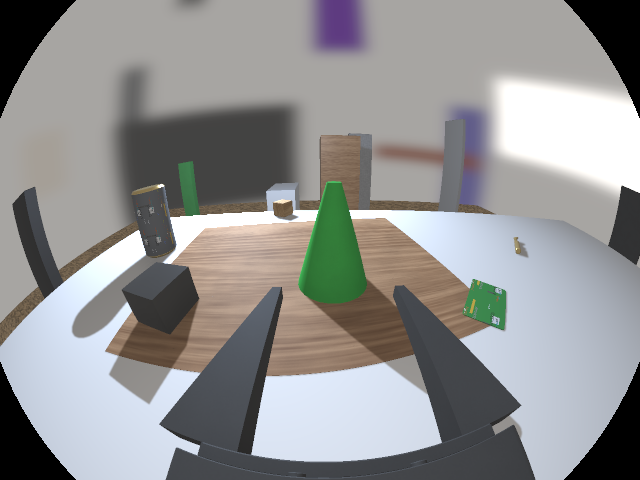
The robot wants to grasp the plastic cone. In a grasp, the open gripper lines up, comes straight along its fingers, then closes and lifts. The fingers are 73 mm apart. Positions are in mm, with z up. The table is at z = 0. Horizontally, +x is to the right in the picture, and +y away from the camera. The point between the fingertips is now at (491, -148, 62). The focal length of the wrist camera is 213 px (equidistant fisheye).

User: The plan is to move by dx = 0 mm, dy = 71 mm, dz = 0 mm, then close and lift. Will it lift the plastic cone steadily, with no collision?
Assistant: No.
